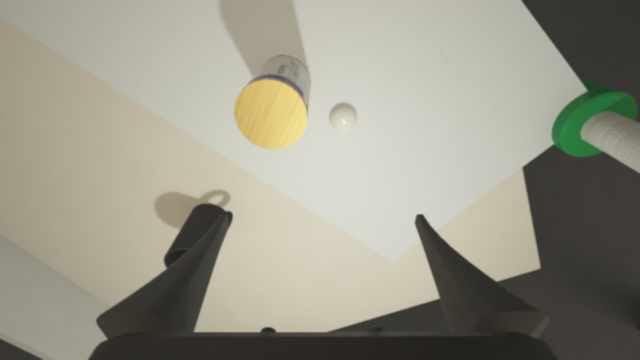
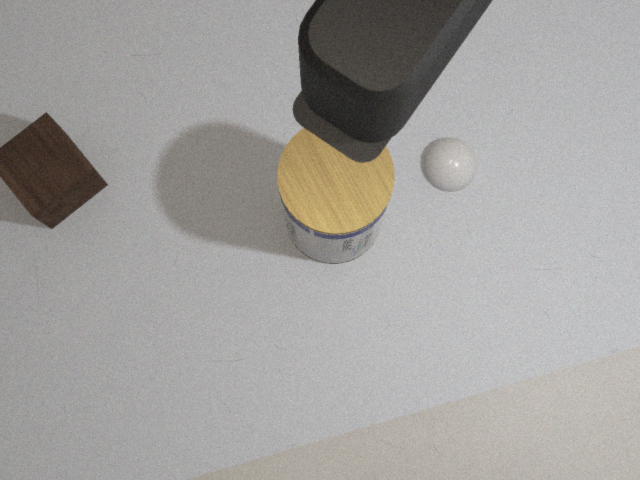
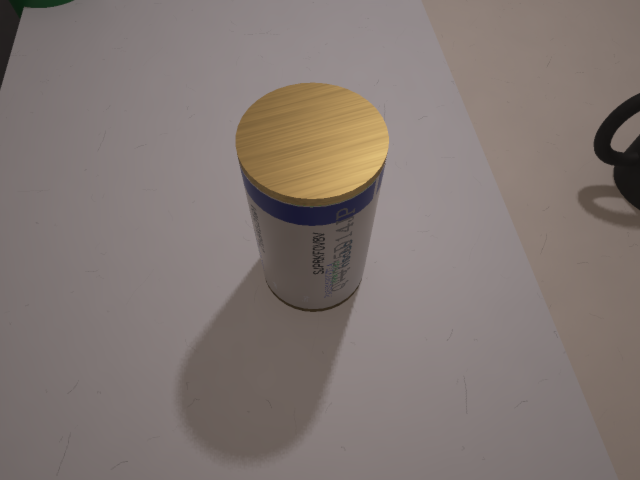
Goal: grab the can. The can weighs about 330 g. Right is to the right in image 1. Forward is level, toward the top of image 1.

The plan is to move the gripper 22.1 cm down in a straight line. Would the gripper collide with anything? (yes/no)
yes
